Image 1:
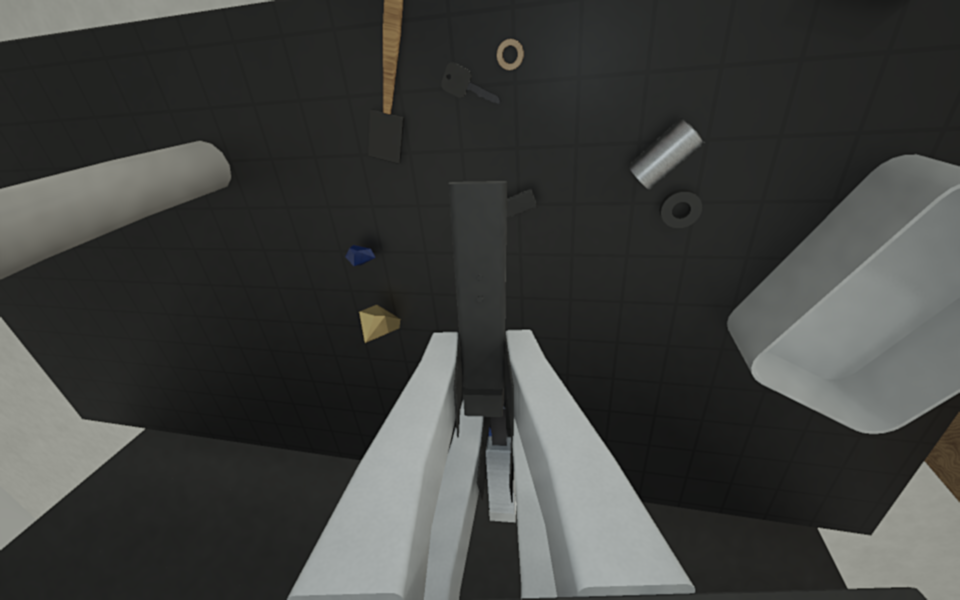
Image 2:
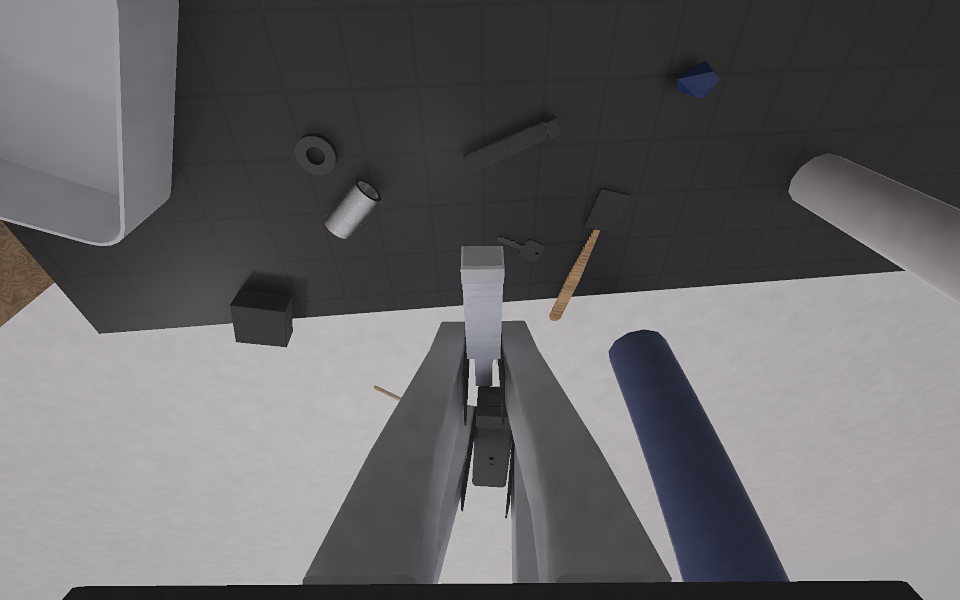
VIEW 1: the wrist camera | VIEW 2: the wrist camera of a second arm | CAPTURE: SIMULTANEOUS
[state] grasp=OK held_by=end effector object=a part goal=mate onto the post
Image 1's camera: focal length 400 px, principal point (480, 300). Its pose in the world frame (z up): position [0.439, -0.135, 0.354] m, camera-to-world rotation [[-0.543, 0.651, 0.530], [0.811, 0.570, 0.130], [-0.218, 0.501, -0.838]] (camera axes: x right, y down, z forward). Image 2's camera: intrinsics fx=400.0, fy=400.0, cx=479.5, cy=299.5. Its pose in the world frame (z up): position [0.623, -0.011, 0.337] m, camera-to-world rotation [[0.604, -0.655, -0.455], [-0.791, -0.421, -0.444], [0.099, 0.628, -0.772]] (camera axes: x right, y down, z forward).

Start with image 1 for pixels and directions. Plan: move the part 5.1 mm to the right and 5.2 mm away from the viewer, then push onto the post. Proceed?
Not yet. Roll the part 3° clockwise, as seen from its tail end. Then make that move, and slide it straight on.
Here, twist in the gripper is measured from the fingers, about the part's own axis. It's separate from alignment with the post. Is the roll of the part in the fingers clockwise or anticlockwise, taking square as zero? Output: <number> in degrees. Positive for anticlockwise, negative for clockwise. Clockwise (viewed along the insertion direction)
-5
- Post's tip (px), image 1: (497, 403)
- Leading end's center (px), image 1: (484, 406)
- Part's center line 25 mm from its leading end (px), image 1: (482, 345)
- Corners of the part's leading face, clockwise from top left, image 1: (467, 396), (503, 396), (502, 417), (463, 416)
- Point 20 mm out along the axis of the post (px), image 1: (495, 357)
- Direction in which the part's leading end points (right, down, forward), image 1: [0.03, 0.92, 0.39]
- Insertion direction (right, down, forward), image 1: [0.06, 0.92, 0.39]
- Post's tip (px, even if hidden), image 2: (483, 381)
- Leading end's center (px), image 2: (496, 400)
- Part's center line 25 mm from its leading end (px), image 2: (493, 432)
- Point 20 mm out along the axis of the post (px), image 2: (484, 409)
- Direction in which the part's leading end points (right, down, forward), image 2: [0.02, -0.69, -0.73]
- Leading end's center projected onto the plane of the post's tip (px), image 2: (496, 396)
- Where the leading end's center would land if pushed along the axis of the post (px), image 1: (484, 413)
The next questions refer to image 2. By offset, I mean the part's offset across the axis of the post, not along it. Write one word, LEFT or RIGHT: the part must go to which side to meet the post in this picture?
LEFT
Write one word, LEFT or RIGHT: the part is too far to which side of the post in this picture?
RIGHT
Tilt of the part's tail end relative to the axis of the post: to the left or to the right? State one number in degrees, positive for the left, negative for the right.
2
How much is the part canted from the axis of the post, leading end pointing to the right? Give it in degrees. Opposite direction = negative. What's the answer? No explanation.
2
